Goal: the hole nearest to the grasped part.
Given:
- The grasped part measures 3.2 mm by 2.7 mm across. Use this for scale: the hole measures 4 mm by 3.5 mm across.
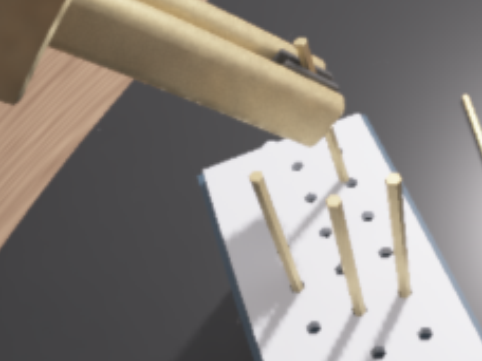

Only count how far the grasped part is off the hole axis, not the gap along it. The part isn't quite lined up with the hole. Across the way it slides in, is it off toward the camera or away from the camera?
away
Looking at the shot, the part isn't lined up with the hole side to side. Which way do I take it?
Right
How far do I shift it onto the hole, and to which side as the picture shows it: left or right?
2 mm to the right
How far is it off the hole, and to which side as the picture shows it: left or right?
2 mm to the left
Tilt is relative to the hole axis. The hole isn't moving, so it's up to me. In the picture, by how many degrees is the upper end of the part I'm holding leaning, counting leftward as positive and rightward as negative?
4°
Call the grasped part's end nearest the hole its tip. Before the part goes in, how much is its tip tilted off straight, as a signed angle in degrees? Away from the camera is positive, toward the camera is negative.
-3°
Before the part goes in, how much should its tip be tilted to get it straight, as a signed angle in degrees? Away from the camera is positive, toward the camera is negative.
+3°
